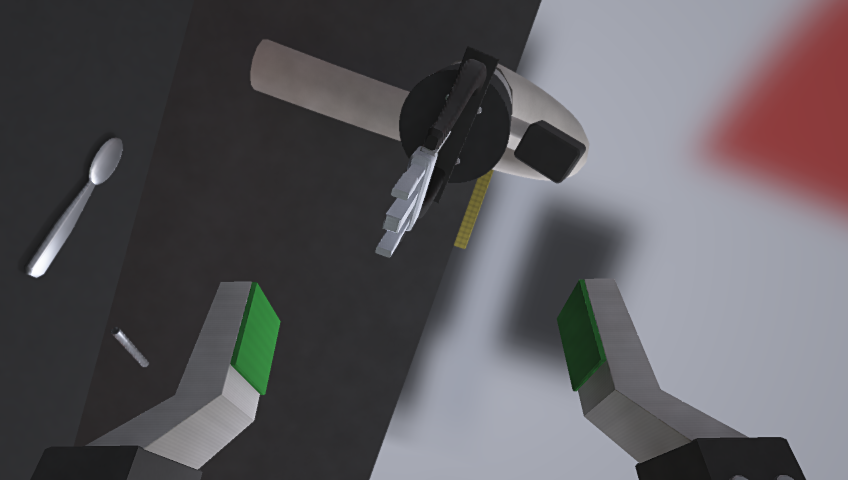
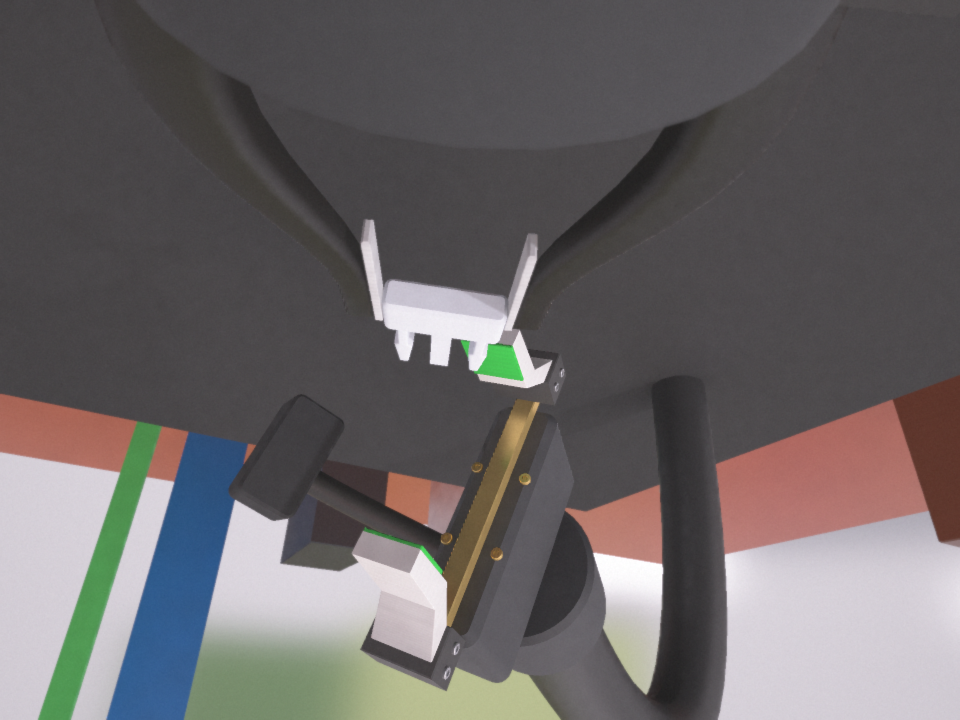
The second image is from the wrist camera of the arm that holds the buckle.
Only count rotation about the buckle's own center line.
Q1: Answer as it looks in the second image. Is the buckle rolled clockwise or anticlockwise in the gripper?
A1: Clockwise
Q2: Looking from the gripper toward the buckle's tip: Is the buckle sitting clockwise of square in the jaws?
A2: Yes
